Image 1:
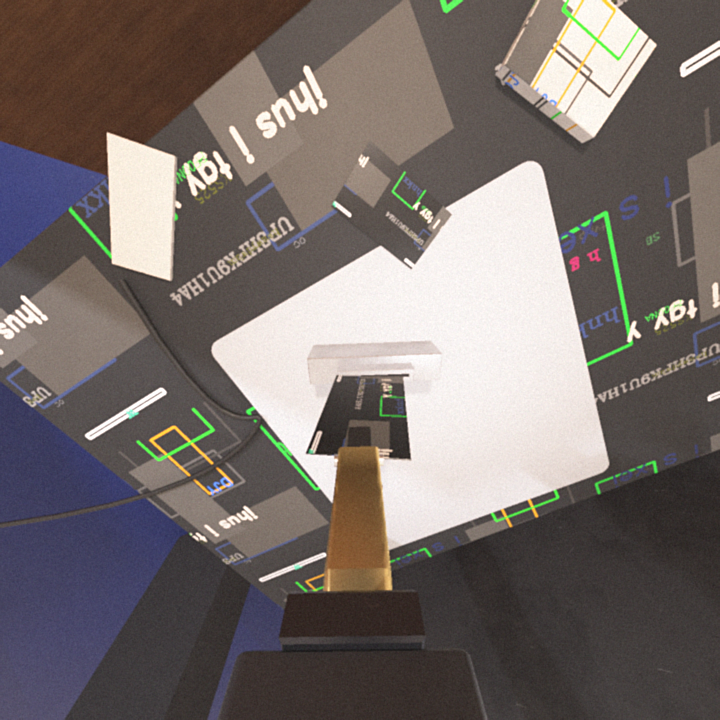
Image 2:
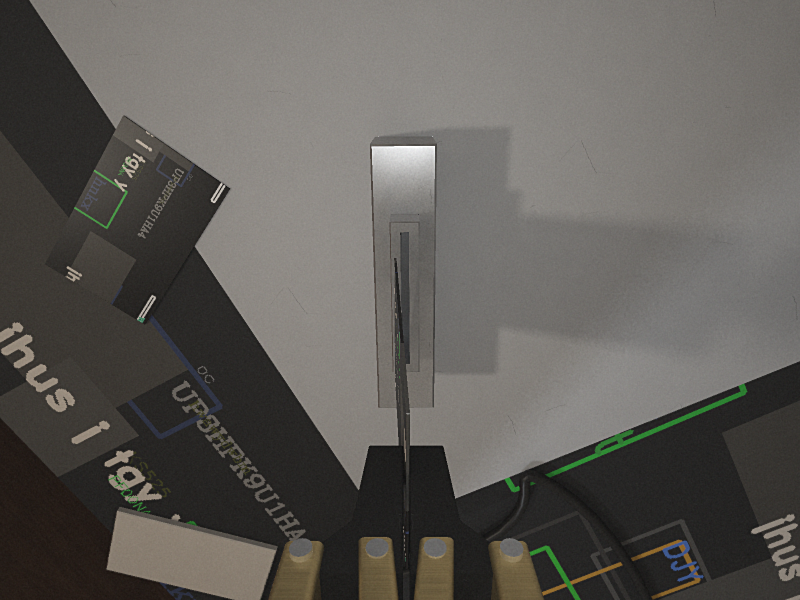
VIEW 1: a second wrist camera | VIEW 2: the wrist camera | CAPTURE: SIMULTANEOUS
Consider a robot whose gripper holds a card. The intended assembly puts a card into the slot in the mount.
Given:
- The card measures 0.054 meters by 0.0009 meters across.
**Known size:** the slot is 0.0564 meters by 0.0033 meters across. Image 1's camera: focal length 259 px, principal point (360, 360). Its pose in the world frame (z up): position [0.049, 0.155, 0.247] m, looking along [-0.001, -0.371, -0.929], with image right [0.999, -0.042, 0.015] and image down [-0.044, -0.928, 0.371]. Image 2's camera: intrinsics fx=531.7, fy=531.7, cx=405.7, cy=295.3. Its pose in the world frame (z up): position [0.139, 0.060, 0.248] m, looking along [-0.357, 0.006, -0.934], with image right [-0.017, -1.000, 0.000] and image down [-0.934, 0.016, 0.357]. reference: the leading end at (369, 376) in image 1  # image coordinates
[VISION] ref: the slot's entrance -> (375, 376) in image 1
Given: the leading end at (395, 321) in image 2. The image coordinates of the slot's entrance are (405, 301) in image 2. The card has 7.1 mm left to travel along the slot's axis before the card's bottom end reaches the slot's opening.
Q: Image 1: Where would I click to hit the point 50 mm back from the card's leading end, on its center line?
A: (363, 414)
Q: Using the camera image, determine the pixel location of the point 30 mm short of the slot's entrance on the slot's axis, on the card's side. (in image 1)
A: (378, 394)
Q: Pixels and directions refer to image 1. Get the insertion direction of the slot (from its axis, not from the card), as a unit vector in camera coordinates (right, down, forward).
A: [-0.02, -0.37, 0.93]
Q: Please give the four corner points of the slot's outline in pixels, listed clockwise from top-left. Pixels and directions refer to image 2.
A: (400, 232), (408, 232), (409, 364), (401, 364)
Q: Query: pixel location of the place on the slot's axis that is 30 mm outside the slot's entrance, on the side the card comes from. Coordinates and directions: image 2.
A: (405, 333)
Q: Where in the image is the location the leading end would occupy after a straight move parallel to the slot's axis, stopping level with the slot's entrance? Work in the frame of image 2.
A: (396, 314)
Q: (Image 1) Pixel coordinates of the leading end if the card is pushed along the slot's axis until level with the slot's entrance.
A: (369, 372)
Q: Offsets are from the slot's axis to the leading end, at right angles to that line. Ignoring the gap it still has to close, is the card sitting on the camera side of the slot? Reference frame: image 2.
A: No
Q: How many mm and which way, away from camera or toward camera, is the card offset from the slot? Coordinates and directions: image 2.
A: 5.7 mm away from the camera.
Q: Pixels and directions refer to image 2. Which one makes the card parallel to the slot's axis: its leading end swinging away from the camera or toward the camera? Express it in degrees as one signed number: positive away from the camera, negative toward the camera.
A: 7
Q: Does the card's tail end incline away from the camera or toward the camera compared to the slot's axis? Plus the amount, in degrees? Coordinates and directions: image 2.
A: Away, 7°
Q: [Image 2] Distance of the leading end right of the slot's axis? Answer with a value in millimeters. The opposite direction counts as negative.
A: -3.6
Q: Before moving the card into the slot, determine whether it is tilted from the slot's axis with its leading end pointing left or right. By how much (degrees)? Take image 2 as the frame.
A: Left, 3°
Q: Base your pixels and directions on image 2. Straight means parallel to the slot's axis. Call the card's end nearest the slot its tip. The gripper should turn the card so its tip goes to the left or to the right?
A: So the tip goes to the right.
